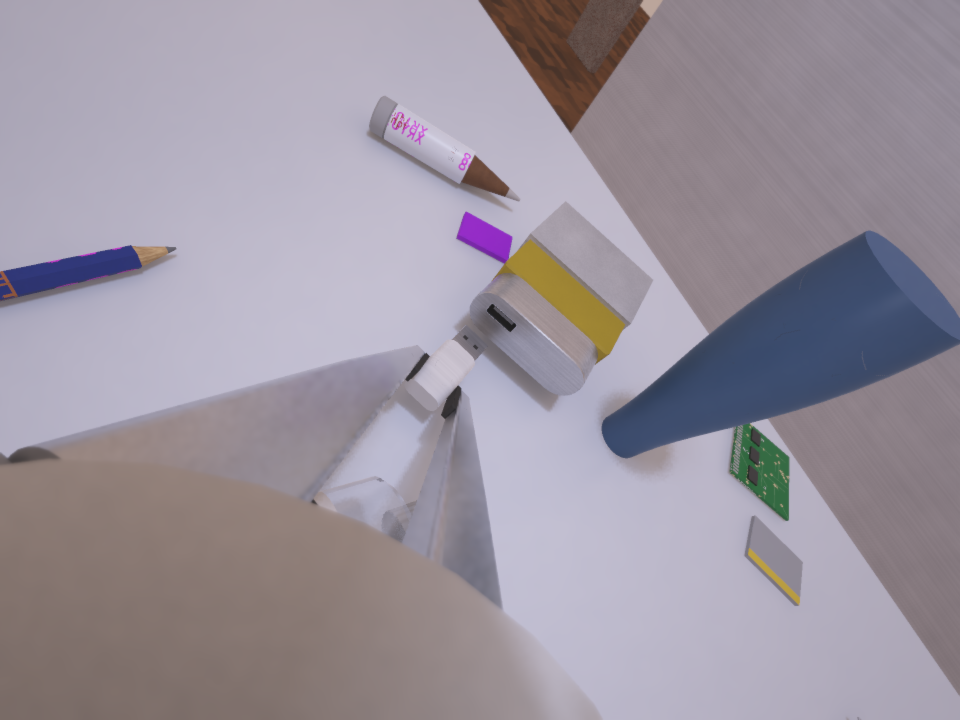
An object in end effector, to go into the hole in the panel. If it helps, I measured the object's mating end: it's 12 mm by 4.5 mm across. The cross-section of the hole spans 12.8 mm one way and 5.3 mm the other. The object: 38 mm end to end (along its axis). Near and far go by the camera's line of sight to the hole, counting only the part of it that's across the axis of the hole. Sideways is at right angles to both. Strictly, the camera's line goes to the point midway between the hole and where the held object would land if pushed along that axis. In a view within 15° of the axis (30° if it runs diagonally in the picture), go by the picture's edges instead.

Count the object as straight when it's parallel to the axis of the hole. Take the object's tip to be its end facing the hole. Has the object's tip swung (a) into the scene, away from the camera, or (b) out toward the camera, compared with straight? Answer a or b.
a
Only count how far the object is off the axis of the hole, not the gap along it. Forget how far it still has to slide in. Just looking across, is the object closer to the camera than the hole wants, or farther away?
farther away
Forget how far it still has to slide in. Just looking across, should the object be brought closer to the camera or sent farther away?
closer
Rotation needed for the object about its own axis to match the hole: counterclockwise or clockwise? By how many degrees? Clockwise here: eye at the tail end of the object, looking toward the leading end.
Counterclockwise, 3°
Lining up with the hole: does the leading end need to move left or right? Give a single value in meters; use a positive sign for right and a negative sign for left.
0.002
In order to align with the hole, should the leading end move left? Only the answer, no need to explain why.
No
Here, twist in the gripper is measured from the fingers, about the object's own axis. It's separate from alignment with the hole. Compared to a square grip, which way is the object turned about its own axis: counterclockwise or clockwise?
Counterclockwise
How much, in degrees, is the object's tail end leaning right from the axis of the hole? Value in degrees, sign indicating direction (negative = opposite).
0
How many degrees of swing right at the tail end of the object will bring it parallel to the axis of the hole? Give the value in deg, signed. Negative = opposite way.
0
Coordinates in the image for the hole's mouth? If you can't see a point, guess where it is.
[501, 317]
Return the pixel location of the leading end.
[474, 337]
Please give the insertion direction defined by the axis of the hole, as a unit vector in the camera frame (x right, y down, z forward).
[0.49, -0.57, 0.66]
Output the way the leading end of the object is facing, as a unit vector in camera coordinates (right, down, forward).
[0.47, -0.55, 0.70]
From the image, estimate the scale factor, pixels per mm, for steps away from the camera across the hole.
1.9
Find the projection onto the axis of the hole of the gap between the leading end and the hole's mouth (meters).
0.007 m
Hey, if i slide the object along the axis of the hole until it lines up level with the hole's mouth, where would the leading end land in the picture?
[482, 329]
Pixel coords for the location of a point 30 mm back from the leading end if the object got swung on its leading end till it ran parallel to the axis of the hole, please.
[432, 383]
